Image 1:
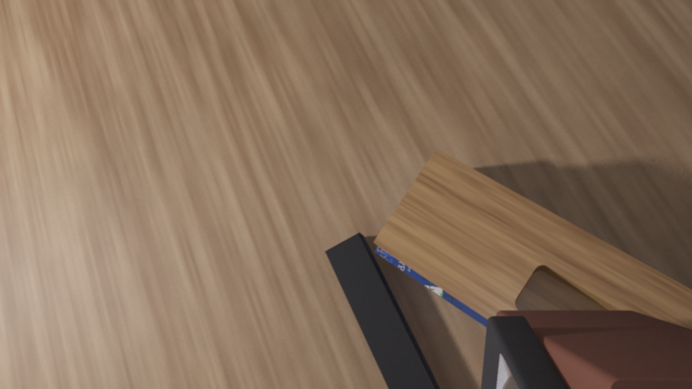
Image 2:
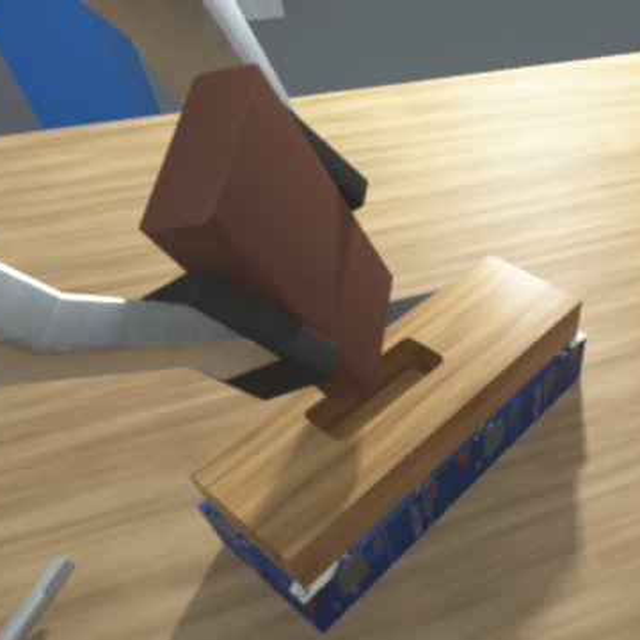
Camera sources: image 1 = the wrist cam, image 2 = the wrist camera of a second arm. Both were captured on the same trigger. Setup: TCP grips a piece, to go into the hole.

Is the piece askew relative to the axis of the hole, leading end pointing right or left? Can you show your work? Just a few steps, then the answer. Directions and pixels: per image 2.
Leading end at (360, 334)
50 mm back along its center line: (257, 209)
If it were straight, that would be at (321, 166)
The difference has a component of 71.5 px left
At about 4.75 px/mm, that's 71.5 / 4.75 = 15.1 mm
Its tail end leans asin(15.1 / 50) = 18° that way, so its leading end points right
So: right
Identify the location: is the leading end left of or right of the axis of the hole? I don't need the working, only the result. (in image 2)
left
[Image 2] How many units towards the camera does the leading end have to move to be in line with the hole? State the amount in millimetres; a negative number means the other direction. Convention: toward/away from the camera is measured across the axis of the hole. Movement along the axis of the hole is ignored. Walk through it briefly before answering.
Leading end at (360, 334), hole at (377, 385)
Gap along the axis ≈ 12.7 mm
Pushed straight in, it lands at (368, 365)
Its miss has a component of 21.6 px away from the camera
Scale that way ≈ 2.35 px/mm
Offset = 21.6 / 2.35 = 9.2 mm
So: 9.2
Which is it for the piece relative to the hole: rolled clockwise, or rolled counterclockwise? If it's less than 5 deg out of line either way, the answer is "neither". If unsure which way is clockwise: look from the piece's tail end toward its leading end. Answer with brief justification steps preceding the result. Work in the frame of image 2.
Across its leading end, its midline runs from (336, 336) to (385, 332)
Matched to the hole, that would run from (343, 323) to (379, 345)
So it's rolled about 34° counterclockwise
So: counterclockwise
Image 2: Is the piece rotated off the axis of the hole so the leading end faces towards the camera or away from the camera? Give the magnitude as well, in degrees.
away, 11 deg
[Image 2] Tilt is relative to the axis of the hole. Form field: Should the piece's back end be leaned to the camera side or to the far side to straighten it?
The back end should be leaned 11° to the far side.
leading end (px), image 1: (566, 336)
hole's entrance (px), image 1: (588, 322)
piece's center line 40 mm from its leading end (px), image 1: (642, 376)
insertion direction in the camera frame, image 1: [0.28, 0.26, 0.93]
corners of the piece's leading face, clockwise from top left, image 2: (347, 278), (393, 273), (375, 396), (324, 399)
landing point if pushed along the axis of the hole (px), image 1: (562, 337)
